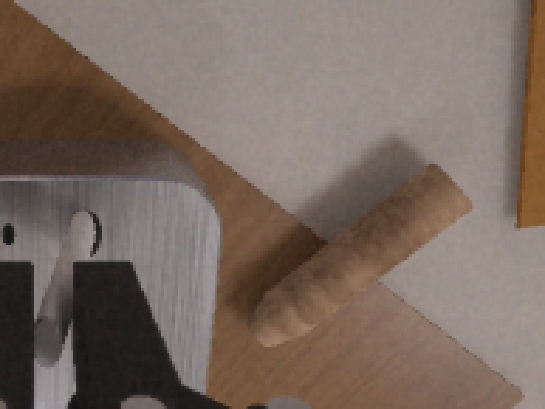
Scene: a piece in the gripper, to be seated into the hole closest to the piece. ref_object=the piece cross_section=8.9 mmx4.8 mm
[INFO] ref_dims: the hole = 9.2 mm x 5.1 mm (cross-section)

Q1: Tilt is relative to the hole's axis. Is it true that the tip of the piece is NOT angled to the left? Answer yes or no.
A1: yes
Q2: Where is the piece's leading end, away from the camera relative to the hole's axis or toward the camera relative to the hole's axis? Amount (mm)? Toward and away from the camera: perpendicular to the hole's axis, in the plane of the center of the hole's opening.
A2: 0.9 mm toward
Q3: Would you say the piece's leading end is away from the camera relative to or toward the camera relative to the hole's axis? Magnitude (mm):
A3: 0.9 mm toward
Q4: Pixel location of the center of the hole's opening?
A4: (87, 234)
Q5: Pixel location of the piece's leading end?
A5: (82, 231)
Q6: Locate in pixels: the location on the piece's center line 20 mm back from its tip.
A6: (67, 279)
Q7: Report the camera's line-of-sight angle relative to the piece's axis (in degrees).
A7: 25
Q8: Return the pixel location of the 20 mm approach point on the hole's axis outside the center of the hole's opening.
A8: (93, 279)
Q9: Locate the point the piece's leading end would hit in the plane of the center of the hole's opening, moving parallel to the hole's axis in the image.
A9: (82, 230)
